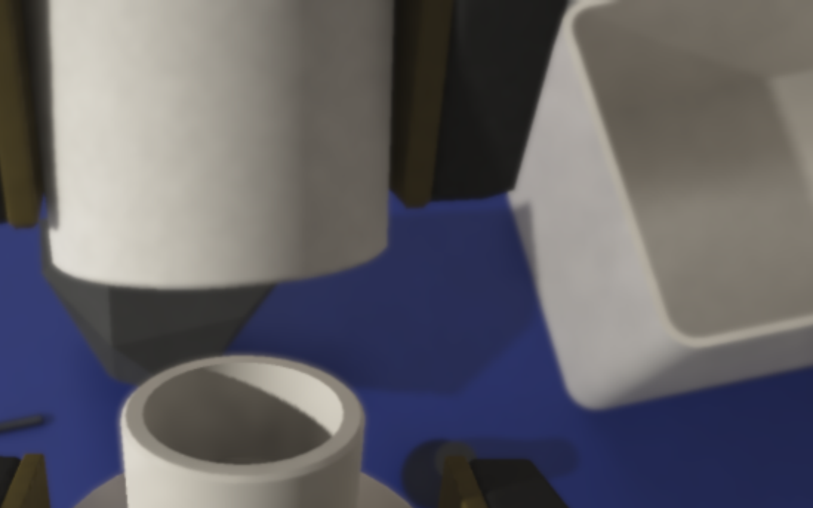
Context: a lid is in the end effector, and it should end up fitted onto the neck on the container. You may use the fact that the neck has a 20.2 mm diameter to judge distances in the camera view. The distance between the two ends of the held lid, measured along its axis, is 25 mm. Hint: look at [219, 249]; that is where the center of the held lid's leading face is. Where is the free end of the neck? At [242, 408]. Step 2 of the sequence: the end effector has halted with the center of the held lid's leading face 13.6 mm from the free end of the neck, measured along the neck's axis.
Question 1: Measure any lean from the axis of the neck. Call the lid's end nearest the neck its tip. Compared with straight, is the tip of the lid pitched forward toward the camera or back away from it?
The tip is pitched forward toward the camera.

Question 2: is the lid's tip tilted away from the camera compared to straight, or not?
no

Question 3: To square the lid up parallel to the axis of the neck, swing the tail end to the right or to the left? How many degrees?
2 degrees right
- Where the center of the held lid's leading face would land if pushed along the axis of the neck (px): [221, 405]
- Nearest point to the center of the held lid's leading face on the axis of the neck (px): [242, 251]
